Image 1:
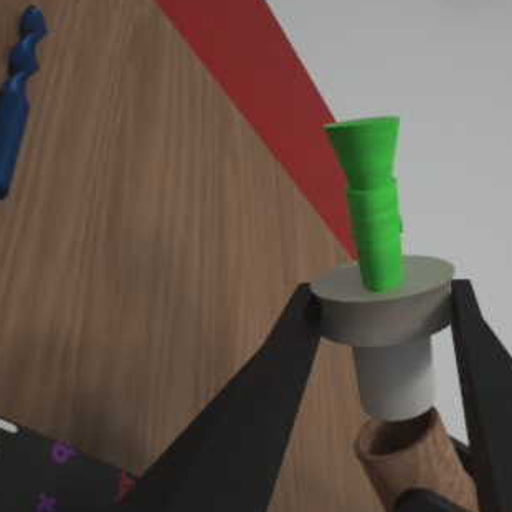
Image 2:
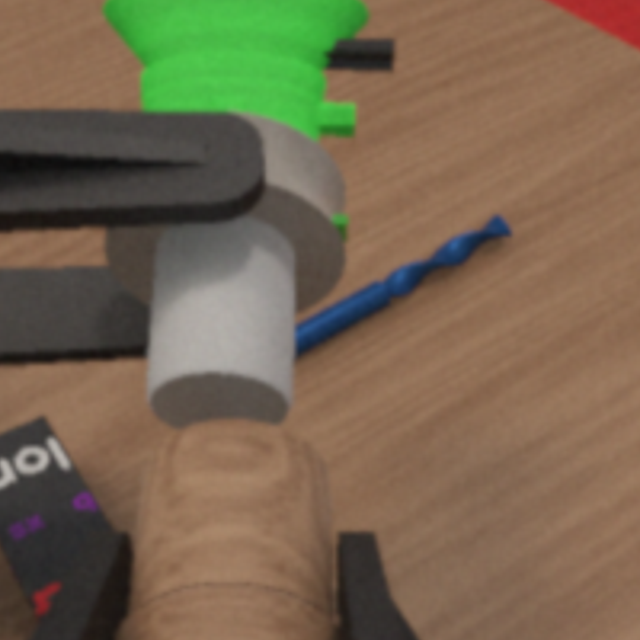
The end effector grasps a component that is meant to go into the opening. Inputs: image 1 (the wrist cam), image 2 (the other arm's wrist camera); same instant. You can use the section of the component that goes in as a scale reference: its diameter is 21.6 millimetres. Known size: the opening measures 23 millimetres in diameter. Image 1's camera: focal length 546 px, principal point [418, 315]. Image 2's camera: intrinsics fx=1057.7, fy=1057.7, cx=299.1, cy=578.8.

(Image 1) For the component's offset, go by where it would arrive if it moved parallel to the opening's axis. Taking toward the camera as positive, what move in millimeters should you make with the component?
-3.7 mm
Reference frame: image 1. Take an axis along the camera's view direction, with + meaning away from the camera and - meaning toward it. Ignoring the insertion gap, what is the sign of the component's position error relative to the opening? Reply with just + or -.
-
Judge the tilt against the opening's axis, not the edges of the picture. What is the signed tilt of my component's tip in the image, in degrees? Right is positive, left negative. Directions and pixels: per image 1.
-14.9°
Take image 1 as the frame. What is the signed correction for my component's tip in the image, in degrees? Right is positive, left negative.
14.9°
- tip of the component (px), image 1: [398, 400]
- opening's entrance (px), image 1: [395, 428]
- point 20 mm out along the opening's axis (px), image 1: [369, 373]
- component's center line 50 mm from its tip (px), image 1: [376, 228]
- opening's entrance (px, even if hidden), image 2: [236, 481]
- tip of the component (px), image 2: [219, 407]
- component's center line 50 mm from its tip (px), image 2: [231, 134]
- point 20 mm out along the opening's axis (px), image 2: [239, 383]
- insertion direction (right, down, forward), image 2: [0.01, 0.83, -0.56]
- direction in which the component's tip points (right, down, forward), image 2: [-0.01, 0.94, -0.33]
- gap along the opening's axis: 10.1 mm
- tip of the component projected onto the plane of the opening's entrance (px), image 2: [217, 459]
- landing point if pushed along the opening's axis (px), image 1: [411, 428]
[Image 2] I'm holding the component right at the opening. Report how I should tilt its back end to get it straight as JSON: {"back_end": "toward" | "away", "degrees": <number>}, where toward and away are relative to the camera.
{"back_end": "away", "degrees": 15.2}
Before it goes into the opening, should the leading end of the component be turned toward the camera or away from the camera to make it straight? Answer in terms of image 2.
toward
